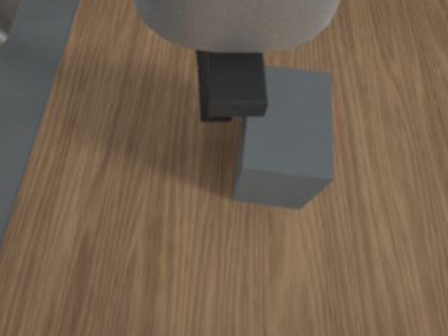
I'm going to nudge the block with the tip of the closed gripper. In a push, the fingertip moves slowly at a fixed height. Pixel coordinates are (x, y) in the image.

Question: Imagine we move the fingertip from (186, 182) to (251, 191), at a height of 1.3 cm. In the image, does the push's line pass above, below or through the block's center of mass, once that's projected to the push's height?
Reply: Below it

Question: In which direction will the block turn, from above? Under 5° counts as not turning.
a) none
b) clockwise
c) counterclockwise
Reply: c
